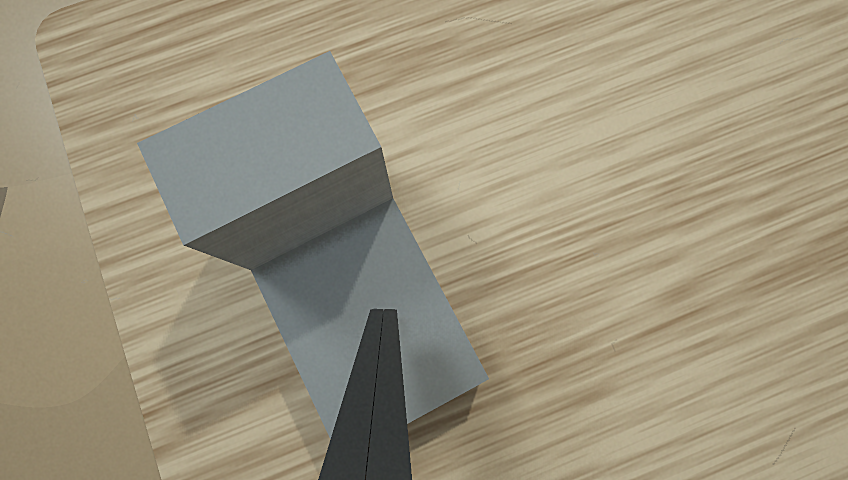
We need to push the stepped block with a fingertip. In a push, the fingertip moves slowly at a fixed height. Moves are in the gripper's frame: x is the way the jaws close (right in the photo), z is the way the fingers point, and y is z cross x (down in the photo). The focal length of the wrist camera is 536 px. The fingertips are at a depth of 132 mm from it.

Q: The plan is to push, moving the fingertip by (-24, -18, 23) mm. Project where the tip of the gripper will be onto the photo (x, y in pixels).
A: (294, 200)

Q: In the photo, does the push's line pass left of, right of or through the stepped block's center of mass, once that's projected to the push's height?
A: Through it

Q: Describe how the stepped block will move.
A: It slides along with almost no turn.
